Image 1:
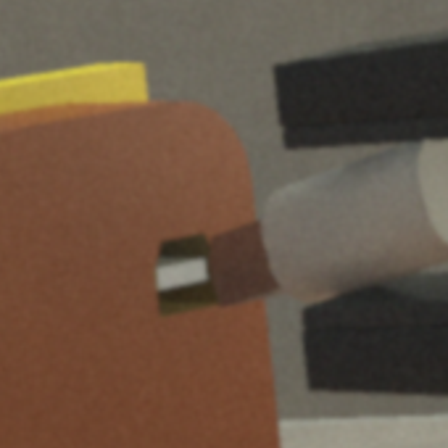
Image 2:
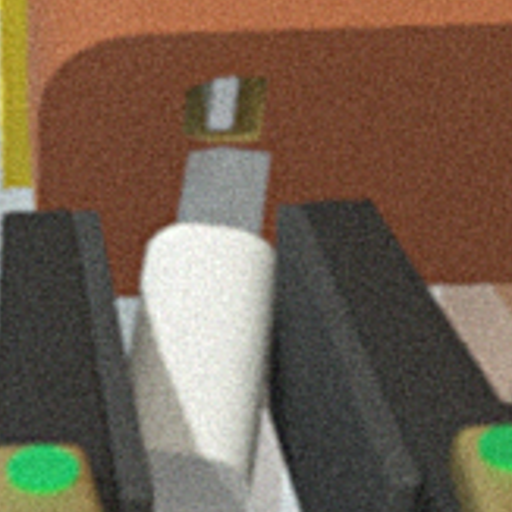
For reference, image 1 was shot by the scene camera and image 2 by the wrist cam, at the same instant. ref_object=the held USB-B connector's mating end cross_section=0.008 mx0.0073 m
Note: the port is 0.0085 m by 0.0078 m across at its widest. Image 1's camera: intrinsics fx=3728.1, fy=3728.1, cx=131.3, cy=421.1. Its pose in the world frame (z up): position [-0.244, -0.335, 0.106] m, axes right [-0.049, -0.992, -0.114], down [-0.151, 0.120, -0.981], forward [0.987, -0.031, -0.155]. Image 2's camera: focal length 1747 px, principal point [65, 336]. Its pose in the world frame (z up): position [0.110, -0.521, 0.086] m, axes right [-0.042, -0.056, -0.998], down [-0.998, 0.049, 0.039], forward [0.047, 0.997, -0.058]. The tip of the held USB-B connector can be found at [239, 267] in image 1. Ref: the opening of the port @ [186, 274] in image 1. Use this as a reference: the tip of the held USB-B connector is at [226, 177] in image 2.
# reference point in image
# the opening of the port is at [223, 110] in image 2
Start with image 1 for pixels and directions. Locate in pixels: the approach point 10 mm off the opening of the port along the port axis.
[249, 276]
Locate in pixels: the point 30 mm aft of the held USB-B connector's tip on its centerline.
[429, 202]
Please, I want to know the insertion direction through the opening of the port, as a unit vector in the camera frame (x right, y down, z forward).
[-0.62, -0.05, 0.78]
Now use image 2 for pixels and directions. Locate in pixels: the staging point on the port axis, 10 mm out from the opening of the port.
[237, 185]
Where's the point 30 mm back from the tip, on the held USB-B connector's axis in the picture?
[187, 434]
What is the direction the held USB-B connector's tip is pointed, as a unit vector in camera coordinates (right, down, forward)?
[0.16, -0.77, 0.62]
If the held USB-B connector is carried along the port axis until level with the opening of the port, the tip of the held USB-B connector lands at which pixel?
[215, 111]
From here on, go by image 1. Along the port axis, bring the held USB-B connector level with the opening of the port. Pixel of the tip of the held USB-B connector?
[185, 266]
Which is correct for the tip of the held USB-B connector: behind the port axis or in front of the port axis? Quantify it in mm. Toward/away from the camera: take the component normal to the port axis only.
0 mm
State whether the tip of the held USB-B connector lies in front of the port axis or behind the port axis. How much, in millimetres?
0 mm
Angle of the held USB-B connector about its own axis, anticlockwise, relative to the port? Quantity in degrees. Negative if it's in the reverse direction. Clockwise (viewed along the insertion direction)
0
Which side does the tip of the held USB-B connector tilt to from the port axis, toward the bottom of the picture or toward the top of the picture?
down
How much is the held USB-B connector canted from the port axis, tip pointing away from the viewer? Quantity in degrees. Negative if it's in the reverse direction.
+2
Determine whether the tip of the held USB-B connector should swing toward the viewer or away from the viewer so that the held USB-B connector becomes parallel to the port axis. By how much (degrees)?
toward, 2°
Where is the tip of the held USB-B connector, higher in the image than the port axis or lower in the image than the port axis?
higher
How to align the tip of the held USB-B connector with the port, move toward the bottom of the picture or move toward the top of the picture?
down
